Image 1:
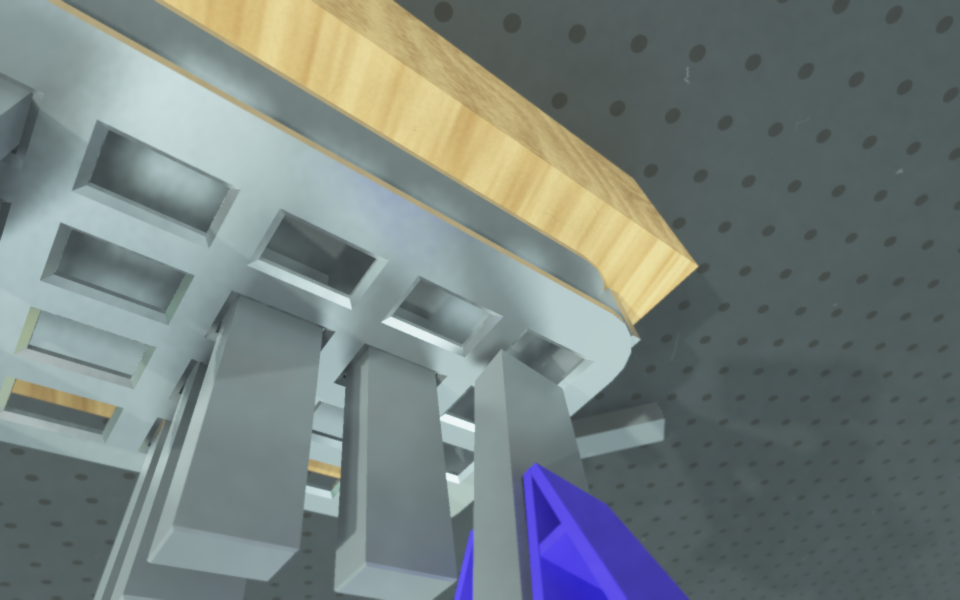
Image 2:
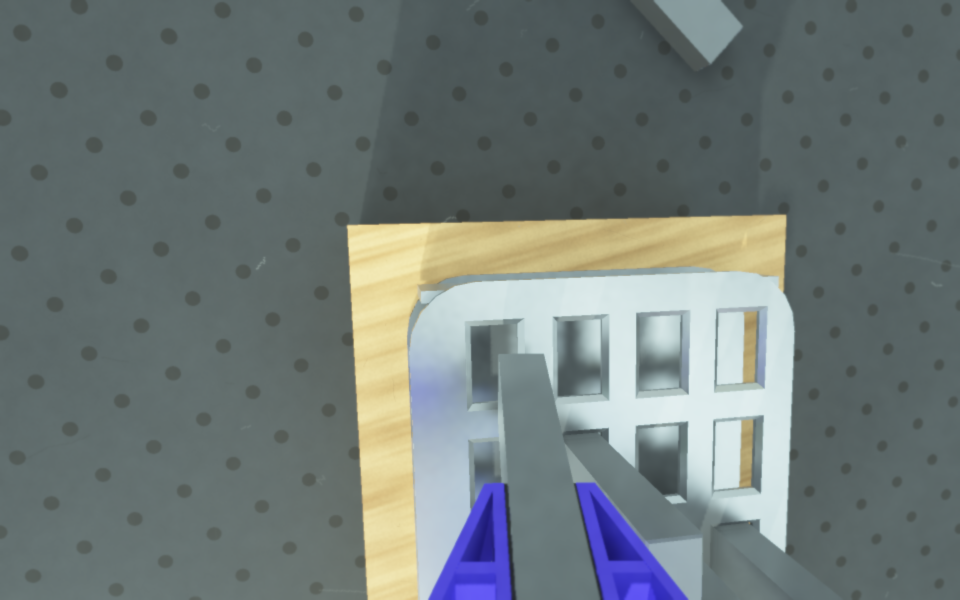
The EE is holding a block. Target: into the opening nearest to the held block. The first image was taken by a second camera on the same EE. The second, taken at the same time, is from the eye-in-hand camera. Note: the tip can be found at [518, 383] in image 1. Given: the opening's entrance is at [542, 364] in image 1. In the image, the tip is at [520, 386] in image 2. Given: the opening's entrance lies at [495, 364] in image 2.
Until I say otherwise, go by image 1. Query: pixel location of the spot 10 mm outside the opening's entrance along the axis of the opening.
[552, 394]

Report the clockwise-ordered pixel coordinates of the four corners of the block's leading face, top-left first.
[501, 350], [559, 387], [535, 415], [477, 379]

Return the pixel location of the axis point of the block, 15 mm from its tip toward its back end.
[523, 419]

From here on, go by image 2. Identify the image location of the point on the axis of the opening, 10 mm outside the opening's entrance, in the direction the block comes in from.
[503, 374]

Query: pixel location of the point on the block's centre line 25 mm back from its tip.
[528, 451]

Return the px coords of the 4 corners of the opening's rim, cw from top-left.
[470, 326], [518, 324], [519, 401], [473, 405]

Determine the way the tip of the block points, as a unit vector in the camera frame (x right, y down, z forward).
[0.00, -0.39, 0.92]

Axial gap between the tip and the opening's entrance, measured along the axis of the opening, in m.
0.0044 m

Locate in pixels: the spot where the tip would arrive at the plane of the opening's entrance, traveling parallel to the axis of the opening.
[516, 381]

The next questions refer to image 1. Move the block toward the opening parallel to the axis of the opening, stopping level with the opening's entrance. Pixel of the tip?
[515, 370]

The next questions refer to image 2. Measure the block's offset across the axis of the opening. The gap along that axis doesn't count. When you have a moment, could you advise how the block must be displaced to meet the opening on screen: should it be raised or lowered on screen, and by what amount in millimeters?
Raised, 4.6 mm

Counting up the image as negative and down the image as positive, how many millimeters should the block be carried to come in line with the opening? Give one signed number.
-4.6 mm

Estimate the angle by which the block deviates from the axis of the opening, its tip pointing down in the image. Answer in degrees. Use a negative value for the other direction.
-16

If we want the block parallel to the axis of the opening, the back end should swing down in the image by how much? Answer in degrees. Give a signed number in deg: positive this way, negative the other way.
-16

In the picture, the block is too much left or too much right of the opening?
Too much right

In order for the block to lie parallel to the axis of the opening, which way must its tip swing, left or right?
Left

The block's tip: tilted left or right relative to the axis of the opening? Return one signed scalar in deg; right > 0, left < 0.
8

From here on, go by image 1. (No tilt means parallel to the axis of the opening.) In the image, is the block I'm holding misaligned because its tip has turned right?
Yes

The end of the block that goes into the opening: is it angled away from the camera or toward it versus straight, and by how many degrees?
Away from the camera, 18°
